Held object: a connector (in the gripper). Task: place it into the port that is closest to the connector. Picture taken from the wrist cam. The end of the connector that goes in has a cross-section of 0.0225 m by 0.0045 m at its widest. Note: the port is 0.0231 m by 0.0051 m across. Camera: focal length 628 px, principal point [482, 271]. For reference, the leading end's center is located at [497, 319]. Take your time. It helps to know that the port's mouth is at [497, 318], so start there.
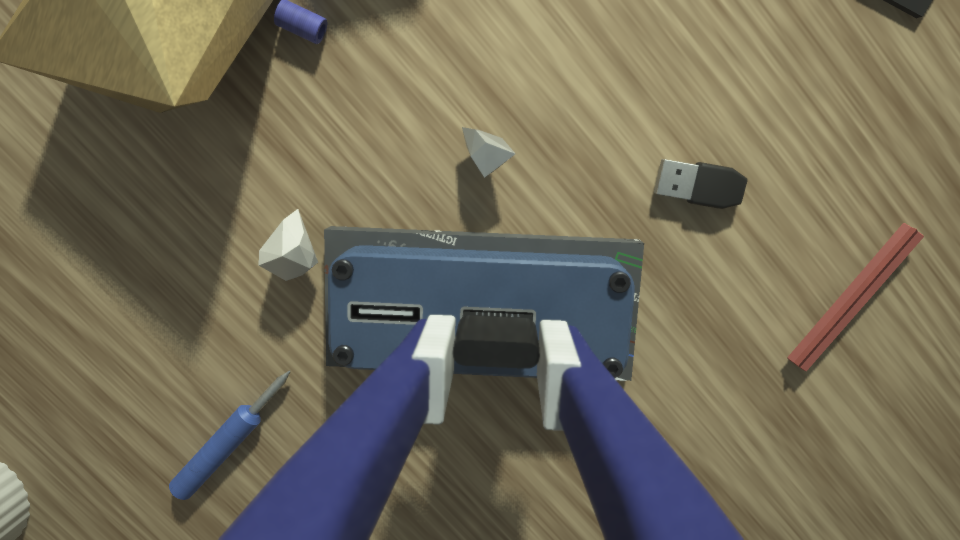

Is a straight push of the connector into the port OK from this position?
Yes. It's lined up and straight, so push it straight in.
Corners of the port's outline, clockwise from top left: [463, 309], [533, 312], [532, 327], [462, 324]
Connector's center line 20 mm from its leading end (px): [496, 338]
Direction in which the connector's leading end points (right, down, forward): [0.03, -0.22, 0.98]
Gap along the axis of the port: 1.2 mm
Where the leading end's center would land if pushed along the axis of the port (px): [497, 318]
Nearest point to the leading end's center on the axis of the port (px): [497, 319]
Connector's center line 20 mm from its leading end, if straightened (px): [496, 338]
